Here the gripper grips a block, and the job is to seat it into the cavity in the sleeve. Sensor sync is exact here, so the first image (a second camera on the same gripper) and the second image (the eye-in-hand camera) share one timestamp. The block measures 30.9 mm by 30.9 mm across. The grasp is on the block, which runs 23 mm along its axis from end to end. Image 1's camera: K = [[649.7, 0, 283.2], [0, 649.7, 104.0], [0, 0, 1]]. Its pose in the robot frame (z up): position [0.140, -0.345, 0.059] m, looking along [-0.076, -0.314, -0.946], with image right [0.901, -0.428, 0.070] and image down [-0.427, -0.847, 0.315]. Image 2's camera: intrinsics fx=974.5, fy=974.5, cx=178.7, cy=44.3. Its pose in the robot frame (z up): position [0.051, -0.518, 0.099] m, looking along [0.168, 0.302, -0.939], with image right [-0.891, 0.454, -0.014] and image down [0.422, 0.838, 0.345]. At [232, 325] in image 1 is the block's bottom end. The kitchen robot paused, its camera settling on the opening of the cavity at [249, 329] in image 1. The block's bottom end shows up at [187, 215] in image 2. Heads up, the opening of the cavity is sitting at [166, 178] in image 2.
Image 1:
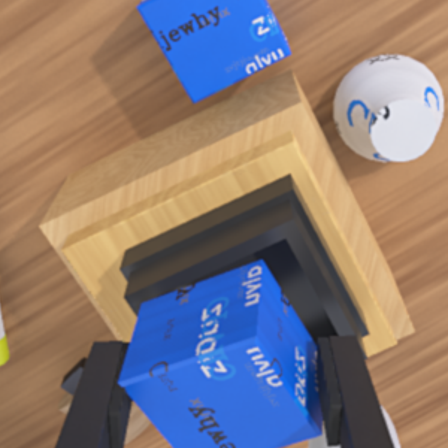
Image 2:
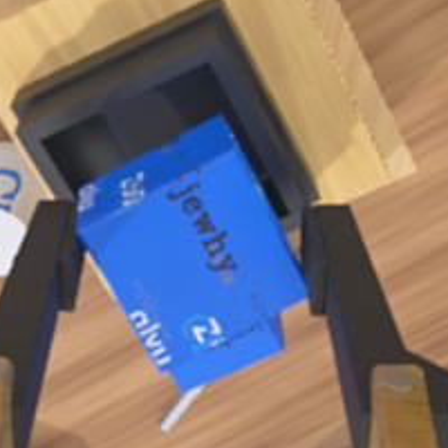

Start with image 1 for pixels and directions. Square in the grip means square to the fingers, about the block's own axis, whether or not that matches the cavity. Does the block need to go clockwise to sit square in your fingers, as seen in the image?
Yes
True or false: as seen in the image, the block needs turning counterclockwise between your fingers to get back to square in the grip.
False
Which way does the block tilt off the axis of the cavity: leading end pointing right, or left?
Right
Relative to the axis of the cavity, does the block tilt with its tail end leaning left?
Yes
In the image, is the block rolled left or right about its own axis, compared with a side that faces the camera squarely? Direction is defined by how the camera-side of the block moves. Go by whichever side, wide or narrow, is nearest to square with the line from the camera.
Left
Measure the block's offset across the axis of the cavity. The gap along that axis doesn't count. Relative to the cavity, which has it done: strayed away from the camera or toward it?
toward
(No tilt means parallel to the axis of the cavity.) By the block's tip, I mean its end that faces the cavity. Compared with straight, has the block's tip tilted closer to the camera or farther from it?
Closer to the camera.
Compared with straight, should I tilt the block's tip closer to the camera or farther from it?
Farther from the camera.
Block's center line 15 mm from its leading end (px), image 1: [226, 378]
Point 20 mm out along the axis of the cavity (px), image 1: [251, 388]
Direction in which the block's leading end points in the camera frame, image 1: [0.02, -0.45, 0.89]
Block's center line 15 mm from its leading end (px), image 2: [193, 246]
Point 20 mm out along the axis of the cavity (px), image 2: [163, 230]
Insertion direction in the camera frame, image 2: [0.01, -0.34, 0.94]
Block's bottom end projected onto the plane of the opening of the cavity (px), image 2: [187, 201]
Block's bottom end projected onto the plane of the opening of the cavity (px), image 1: [232, 311]
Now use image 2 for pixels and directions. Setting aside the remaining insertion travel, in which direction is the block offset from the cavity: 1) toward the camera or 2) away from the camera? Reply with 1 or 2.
2
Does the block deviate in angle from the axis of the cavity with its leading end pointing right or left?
Left
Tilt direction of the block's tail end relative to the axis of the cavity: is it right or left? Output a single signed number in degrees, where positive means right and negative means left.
5
